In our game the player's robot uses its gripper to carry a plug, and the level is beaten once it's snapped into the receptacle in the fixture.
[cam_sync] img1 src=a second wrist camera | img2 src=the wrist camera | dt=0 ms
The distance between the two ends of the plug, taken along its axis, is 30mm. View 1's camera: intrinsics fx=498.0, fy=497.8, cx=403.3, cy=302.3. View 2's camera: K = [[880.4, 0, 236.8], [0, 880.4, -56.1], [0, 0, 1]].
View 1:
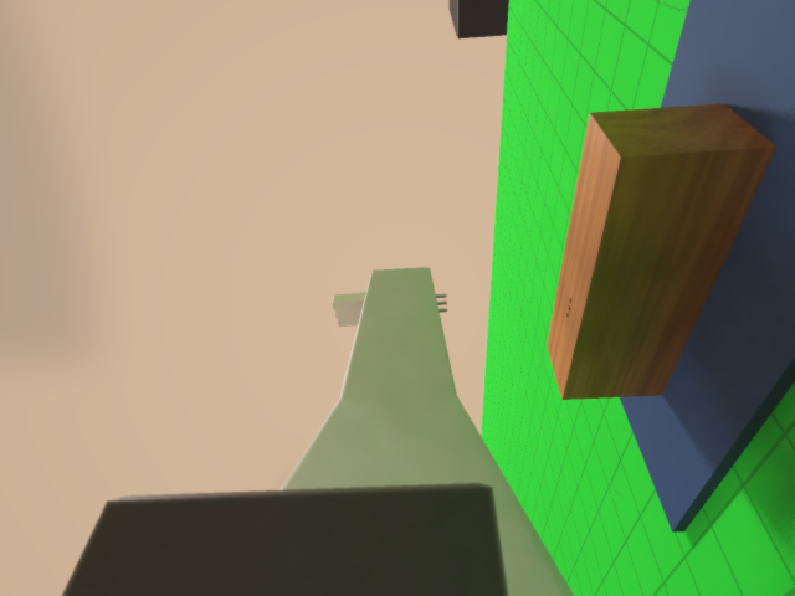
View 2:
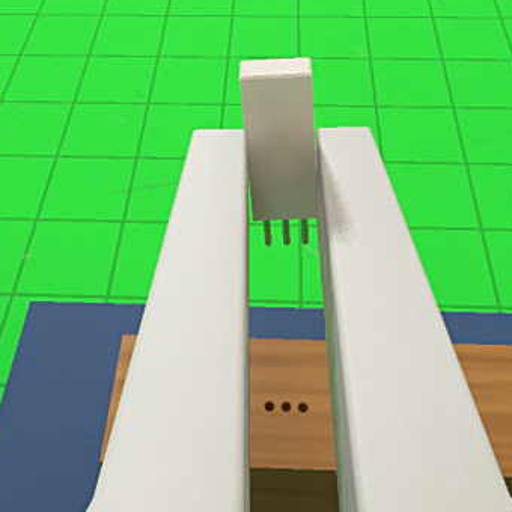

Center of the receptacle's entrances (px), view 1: x=569, y=308
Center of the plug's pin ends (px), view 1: x=446, y=302
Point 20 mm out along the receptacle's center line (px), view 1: x=491, y=312
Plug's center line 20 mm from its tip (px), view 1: x=373, y=308
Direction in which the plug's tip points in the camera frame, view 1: [0.99, -0.07, -0.09]
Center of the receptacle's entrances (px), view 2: x=286, y=406
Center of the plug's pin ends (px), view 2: x=286, y=242
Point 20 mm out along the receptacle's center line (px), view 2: x=285, y=322
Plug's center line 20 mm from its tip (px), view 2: x=279, y=131
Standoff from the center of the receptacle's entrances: 31.3 mm
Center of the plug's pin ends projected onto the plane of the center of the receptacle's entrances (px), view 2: x=287, y=379
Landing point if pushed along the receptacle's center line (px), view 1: x=565, y=296

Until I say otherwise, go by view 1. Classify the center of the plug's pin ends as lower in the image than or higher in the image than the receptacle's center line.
Higher

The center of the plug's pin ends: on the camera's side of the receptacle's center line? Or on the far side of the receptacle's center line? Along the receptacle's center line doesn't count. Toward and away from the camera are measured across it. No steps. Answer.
Far side

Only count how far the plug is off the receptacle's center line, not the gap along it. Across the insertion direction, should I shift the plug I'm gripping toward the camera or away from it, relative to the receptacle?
I should shift it toward the camera.

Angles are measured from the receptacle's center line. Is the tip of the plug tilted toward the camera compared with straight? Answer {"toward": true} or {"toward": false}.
{"toward": true}

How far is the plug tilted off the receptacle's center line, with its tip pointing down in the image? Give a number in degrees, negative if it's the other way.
-1.1

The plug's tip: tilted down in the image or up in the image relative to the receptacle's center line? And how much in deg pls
1.1° up
